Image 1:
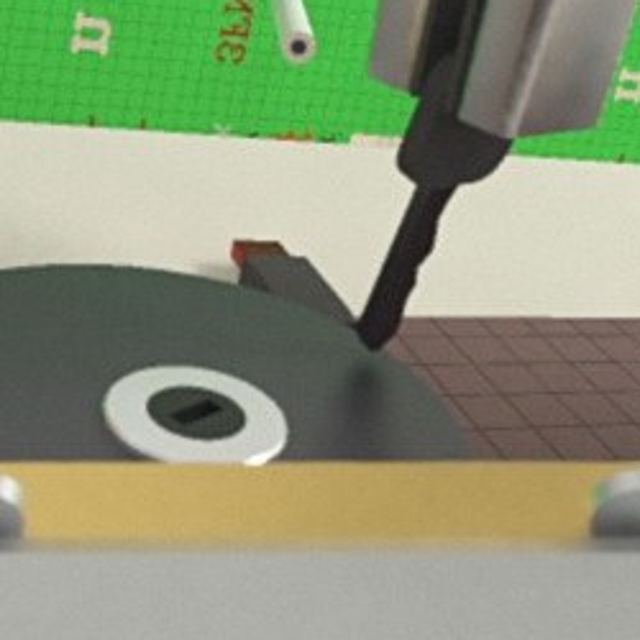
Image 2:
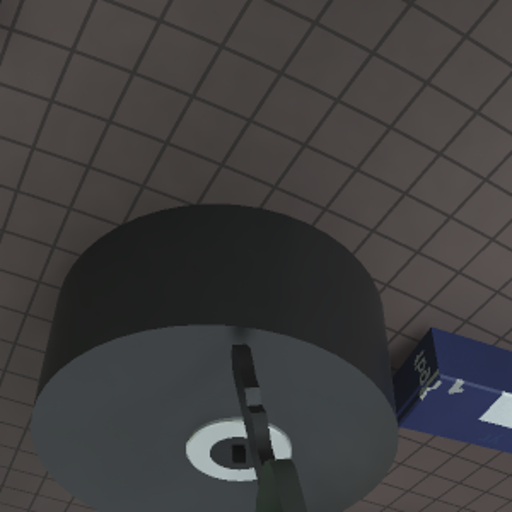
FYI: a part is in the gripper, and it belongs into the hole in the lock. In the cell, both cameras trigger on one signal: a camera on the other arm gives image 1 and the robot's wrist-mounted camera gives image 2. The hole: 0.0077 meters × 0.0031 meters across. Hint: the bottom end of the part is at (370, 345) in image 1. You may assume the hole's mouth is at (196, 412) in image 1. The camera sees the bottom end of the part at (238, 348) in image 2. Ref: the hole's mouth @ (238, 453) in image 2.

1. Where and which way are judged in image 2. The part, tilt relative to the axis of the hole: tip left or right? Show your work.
Tip at (238, 348)
30 mm back along its center line: (270, 482)
If it were straight, that would be at (235, 484)
The difference has a component of 35.6 px right
At about 6.0 px/mm, that's 35.6 / 6.0 = 5.9 mm
Its back end leans asin(5.9 / 30) = 11° that way, so its tip points left
So: Left
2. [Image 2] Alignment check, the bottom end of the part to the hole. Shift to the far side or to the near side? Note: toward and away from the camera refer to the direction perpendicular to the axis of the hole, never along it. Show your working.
Image 2: tip at (238, 348), hole at (238, 453)
Image 1: tip at (370, 345), hole at (196, 412)
Let g be the gap along the axis, d the offset away from image 2's camera, and s the offset to the right in image 2
s ≈ -0.6 mm
In image 2 it looks -19.9 mm out along the axis: 0.83 g + 0.56 d = -19.9
In image 1 it looks 14.0 mm out along the axis: 0.87 g - 0.37 d - 0.33 s = 14.0
Solving: g = 0.5 mm, d = -36.2 mm
So: Far side
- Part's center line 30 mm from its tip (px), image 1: (443, 178)
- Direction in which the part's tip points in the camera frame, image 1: [-0.33, 0.87, 0.36]
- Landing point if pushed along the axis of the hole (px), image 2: (238, 346)
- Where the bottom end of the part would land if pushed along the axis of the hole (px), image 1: (369, 348)
